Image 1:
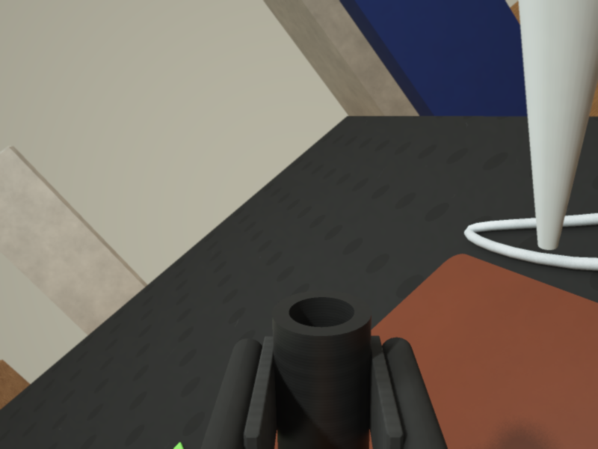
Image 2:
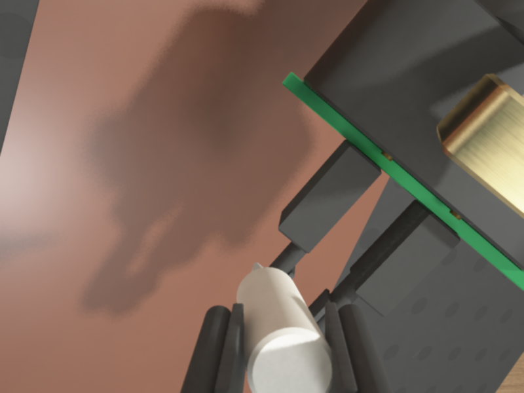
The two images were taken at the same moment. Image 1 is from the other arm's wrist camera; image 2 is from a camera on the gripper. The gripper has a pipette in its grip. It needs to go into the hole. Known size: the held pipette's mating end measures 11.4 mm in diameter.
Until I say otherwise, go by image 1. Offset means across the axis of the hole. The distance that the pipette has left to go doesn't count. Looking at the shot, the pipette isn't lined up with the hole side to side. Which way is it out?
Right
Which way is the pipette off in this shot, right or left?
It's off to the right.
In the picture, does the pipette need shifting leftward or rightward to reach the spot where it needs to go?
It needs shifting leftward.
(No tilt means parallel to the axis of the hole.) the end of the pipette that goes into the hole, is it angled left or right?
right
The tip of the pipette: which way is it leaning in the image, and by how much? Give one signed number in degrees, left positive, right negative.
-3°
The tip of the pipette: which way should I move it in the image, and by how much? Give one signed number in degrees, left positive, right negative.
3°
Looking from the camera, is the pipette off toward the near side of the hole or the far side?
Near side
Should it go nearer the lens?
No
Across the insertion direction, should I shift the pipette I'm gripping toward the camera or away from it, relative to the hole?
I should shift it away from the camera.
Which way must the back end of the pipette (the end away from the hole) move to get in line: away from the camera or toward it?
Away from the camera
